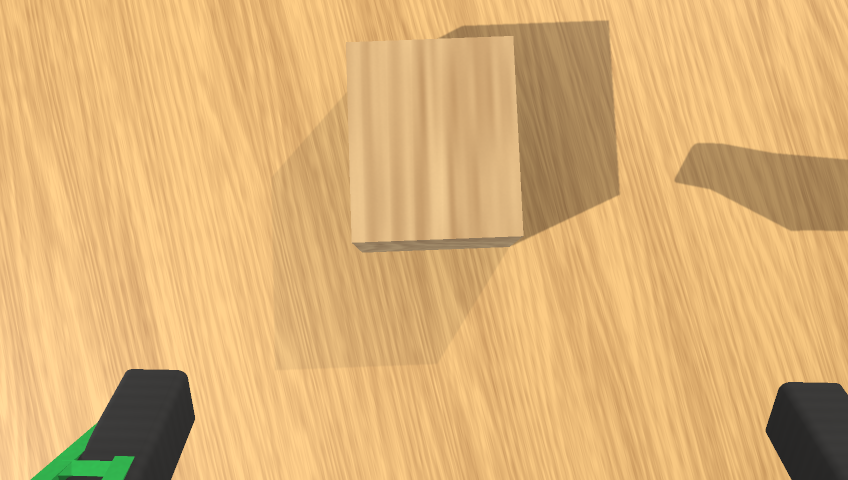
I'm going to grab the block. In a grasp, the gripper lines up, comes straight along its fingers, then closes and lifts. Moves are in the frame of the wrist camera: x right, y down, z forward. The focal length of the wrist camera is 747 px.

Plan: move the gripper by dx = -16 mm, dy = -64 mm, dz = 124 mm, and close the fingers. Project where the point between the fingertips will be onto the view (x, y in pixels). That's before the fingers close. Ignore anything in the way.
(405, 135)

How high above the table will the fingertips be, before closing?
22 mm

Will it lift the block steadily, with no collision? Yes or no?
Yes

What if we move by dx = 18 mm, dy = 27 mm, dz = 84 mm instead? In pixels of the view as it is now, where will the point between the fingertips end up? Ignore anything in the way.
(522, 431)

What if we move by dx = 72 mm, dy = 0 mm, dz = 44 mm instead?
(772, 360)
